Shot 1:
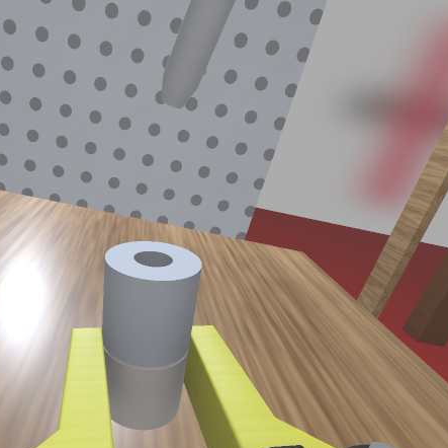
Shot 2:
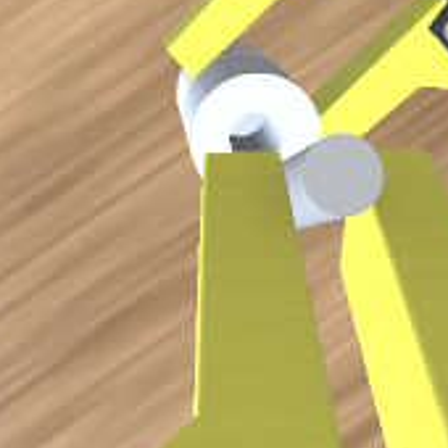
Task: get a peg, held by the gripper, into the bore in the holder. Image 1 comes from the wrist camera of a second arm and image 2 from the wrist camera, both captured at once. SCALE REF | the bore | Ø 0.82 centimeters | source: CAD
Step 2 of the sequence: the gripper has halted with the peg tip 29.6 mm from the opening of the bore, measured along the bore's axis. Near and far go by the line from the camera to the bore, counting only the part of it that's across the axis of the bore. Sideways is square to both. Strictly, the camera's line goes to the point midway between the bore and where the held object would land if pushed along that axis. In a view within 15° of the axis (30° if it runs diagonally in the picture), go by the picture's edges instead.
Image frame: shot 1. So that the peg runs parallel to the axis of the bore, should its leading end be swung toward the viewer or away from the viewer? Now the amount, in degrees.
12° toward

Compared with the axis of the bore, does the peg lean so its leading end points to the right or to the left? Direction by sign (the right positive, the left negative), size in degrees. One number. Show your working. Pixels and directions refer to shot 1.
Leading end at (171, 103)
10 mm back along its center line: (195, 43)
If it were straight, that would be at (178, 39)
The difference has a component of 17.3 px to the right
At about 5.9 px/mm, that's 17.3 / 5.9 = 2.9 mm
Its back end leans asin(2.9 / 10) = 17° that way, so its leading end points to the left
Answer: -17

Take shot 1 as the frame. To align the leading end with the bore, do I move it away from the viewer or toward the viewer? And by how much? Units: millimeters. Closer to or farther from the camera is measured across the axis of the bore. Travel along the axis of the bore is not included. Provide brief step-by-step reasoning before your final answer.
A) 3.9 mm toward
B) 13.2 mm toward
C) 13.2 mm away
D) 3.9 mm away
Shot 1: leading end at (171, 103), bore at (153, 258)
Shot 2: leading end at (258, 208), bore at (256, 138)
Let g be the gap along the axis, d the offset away from shot 1's camera, and s the offset to the right in shot 1
s ≈ 0.6 mm
In shot 1 it looks 28.8 mm out along the axis: 0.92 g + 0.39 d = 28.8
In shot 2 it looks -3.9 mm across the axis (right is positive): -1.0 d - 0.02 s = -3.9
Solving: g = 29.7 mm, d = 3.9 mm
Answer: A
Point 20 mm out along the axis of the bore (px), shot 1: (162, 160)
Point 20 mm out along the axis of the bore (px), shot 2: (276, 174)
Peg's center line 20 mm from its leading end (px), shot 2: (289, 196)
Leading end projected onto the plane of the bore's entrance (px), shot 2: (232, 149)
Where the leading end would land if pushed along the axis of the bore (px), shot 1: (156, 251)
